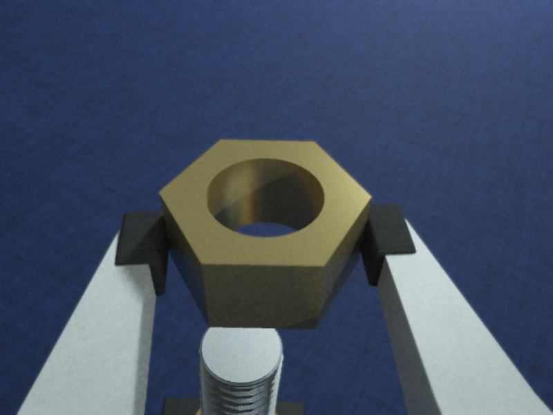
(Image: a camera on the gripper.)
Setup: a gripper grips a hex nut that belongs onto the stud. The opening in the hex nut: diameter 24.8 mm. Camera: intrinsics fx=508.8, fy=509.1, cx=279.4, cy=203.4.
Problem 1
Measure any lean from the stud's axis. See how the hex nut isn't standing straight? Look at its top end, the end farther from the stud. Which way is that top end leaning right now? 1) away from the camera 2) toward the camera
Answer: 2

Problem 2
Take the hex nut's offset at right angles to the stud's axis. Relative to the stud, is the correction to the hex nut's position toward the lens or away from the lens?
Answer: Toward the lens

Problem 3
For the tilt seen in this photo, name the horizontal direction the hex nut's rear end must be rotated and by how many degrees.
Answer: Right, 3°

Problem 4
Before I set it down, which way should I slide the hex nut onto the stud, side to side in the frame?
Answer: Left

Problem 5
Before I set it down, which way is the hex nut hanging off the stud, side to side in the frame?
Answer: Right
